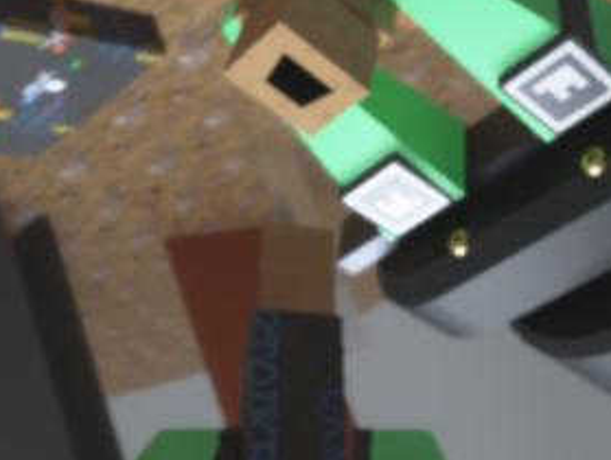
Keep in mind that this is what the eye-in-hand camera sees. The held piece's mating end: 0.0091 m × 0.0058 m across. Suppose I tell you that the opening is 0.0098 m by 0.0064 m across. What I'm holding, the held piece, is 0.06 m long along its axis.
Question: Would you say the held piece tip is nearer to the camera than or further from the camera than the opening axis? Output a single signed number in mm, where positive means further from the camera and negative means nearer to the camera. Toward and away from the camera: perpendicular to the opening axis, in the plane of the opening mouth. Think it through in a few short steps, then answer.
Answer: Tip at [293, 238], opening at [296, 83]
Gap along the axis ≈ 29.8 mm
Pushed straight in, it lands at [328, 93]
Its miss has a component of 1.2 px further from the camera
Scale that way ≈ 4.95 px/mm
Offset = 1.2 / 4.95 = 0.2 mm
=> +0.2

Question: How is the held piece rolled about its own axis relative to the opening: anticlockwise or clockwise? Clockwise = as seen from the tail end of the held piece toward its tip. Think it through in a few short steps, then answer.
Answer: Across its tip, its midline runs from [259, 234] to [326, 242]
Matched to the opening, that would run from [265, 225] to [319, 251]
So it's rolled about 27° anticlockwise
=> Anticlockwise

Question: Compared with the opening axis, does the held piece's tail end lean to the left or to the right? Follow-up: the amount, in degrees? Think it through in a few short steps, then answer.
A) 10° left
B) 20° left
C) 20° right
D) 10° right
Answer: Tip at [293, 238]
20 mm back along its center line: [292, 376]
If it were straight, that would be at [261, 371]
The difference has a component of 31.2 px to the right
At about 8.86 px/mm, that's 31.2 / 8.86 = 3.5 mm
Its tail end leans asin(3.5 / 20) = 10° that way, so its tip points to the left
=> D

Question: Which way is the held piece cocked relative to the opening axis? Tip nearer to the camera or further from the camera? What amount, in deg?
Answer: 1° nearer

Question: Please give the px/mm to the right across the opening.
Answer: 6.6

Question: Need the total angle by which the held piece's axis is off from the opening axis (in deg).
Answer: 10
